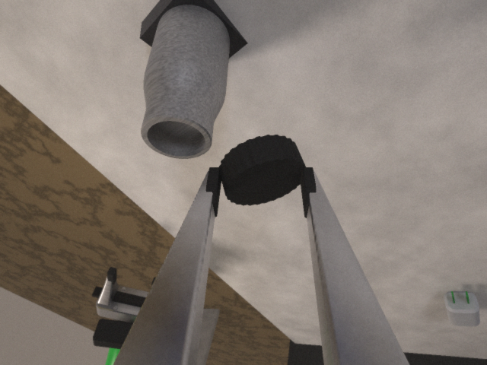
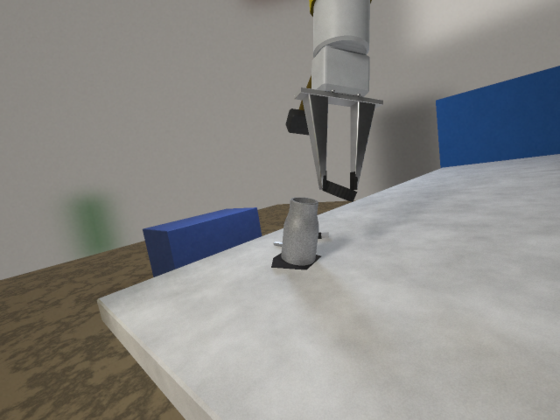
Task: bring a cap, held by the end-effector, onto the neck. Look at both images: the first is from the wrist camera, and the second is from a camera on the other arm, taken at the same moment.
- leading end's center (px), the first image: [258, 161]
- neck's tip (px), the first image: [176, 140]
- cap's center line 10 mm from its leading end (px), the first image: [264, 178]
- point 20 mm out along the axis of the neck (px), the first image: [170, 175]
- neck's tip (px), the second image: [304, 200]
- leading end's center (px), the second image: [337, 196]
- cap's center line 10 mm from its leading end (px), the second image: [340, 188]
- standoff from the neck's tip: 7 mm
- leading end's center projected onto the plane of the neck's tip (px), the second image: [336, 202]
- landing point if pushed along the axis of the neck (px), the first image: [258, 149]
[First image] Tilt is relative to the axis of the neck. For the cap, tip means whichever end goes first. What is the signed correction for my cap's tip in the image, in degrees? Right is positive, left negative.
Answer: 16.5°
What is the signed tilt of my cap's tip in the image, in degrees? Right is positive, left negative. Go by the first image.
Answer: -16.5°
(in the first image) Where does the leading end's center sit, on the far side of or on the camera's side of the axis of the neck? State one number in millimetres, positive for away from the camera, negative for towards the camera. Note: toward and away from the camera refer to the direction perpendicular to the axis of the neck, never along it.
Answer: 1
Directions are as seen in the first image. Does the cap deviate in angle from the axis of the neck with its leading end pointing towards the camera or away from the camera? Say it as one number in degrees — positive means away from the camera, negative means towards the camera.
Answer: 3.1
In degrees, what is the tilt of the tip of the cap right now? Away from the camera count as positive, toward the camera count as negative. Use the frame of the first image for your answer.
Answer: +3.1°
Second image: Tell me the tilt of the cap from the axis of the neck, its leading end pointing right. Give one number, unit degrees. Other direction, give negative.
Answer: -14.6
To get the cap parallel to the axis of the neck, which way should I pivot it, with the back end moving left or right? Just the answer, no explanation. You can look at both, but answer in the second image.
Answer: left
